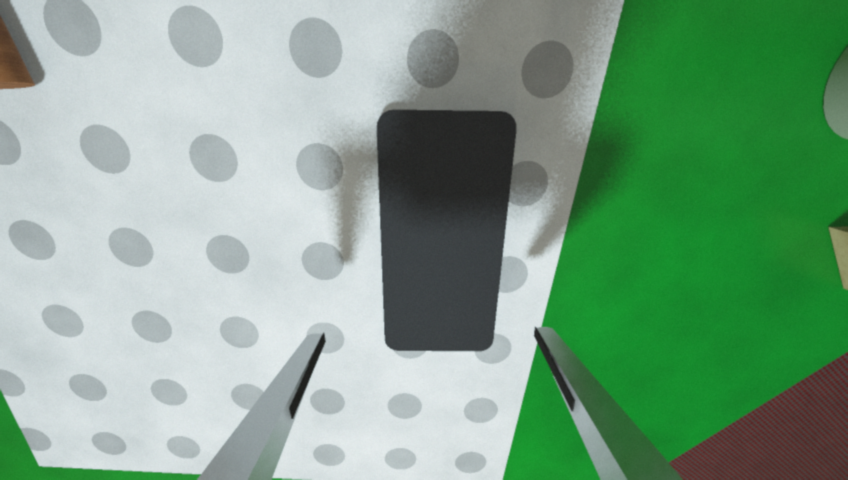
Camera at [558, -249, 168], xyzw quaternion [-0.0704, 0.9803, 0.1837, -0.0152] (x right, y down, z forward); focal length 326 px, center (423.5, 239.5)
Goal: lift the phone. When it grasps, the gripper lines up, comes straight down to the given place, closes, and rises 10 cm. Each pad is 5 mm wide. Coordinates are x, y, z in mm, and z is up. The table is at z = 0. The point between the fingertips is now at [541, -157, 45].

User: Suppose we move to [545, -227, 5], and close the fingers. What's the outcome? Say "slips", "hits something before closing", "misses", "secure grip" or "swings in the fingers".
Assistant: secure grip

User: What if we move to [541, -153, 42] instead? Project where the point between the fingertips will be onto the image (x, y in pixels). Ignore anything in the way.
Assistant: [427, 336]

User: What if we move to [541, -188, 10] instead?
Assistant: [437, 242]
